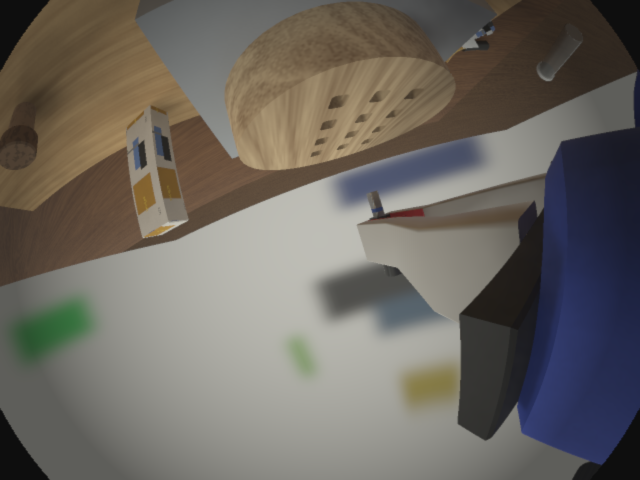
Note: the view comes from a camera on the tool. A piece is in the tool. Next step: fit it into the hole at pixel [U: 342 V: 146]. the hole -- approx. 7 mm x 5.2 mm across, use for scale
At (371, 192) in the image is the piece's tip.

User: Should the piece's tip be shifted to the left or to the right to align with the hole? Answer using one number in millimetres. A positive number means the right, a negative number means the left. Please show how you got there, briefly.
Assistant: Tip at (371, 192), hole at (342, 146)
Gap along the axis ≈ 24.5 mm
Pushed straight in, it lands at (354, 144)
Its miss has a component of 11.8 px to the right
Scale that way ≈ 2.09 px/mm
Offset = 11.8 / 2.09 = 5.6 mm
Answer: -5.6

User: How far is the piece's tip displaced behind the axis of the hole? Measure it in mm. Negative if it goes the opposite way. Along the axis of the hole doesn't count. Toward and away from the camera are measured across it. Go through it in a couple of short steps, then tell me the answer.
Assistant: Tip at (371, 192), hole at (342, 146)
Gap along the axis ≈ 24.5 mm
Pushed straight in, it lands at (354, 144)
Its miss has a component of 2.1 px away from the viewer
Scale that way ≈ 0.54 px/mm
Offset = 2.1 / 0.54 = 3.9 mm
Answer: 3.9

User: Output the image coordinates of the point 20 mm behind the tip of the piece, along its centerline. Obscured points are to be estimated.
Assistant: (383, 231)

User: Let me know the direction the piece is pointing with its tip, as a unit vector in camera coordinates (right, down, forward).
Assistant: [-0.32, -0.94, -0.13]

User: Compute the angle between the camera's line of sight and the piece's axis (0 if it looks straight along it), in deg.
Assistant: 90°
